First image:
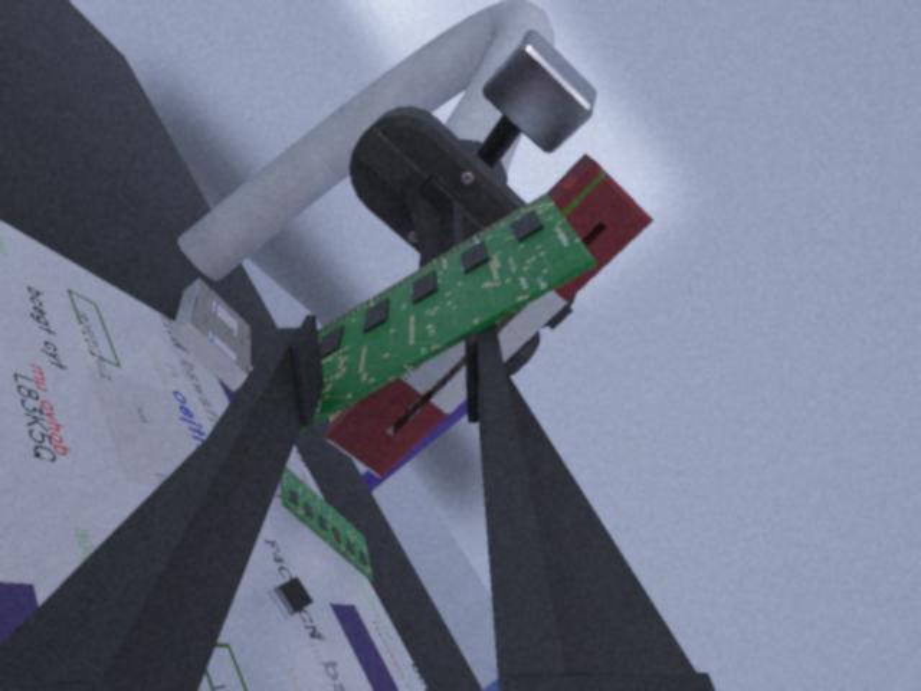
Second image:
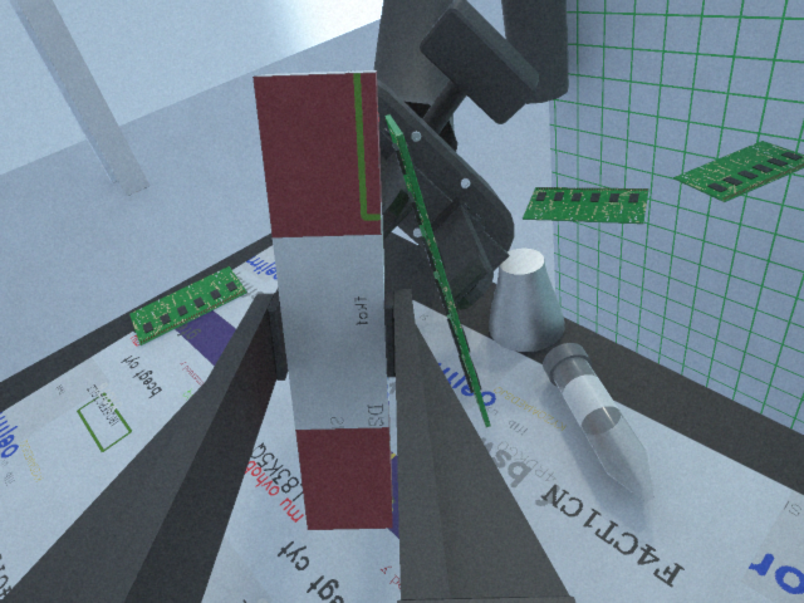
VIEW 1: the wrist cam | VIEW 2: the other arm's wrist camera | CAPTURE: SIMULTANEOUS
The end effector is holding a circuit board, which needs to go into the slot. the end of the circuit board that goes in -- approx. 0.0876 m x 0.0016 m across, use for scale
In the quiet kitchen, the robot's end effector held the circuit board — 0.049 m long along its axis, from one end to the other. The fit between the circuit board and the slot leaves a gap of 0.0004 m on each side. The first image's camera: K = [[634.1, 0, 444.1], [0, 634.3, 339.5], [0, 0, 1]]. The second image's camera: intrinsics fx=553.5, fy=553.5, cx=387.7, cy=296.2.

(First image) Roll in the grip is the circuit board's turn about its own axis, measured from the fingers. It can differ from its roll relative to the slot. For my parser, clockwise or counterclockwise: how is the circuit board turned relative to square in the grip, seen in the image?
counterclockwise

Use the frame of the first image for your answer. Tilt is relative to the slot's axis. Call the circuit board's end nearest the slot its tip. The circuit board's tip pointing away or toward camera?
toward

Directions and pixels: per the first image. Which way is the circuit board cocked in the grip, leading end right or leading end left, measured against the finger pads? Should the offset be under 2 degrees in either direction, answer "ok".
Left

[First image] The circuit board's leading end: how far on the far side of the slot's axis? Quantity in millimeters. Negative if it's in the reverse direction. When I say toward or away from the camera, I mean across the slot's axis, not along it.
-18.5

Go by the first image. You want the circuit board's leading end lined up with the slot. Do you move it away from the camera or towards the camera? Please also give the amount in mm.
Away, 18.5 mm

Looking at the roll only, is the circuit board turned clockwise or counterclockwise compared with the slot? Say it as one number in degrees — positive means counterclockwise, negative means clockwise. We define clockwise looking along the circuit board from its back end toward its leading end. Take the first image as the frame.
-16.0

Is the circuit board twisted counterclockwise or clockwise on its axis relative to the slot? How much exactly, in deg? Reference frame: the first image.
Clockwise, 16.0 degrees

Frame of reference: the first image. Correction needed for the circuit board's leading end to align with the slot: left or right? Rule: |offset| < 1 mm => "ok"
Right

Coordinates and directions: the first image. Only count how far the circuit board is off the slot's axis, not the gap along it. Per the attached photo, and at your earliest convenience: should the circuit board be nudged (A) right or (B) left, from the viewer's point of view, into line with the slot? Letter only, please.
A

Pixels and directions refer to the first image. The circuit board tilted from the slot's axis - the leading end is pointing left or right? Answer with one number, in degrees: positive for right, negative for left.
-2.5

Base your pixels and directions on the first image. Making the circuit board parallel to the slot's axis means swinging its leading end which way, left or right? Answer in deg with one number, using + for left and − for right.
-2.5
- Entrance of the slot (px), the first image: x=488, y=337
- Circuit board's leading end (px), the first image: x=402, y=282
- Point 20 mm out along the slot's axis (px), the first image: x=493, y=369
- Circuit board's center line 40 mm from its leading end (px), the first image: x=398, y=352
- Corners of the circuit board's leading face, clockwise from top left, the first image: x=276, y=354, x=538, y=196, x=541, y=202, x=279, y=358
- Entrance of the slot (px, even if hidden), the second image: x=332, y=302
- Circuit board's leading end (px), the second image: x=449, y=298
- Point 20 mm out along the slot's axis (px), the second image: x=338, y=273
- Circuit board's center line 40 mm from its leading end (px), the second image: x=429, y=250
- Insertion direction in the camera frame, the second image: [0.00, 0.40, -0.92]
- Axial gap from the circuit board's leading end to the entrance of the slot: 5.4 mm
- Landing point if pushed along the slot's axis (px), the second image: x=451, y=307
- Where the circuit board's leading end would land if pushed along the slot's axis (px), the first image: x=403, y=275

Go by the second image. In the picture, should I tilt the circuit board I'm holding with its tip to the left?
Yes

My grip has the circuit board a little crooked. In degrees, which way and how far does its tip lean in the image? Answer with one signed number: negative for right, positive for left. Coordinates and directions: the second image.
-3.5°
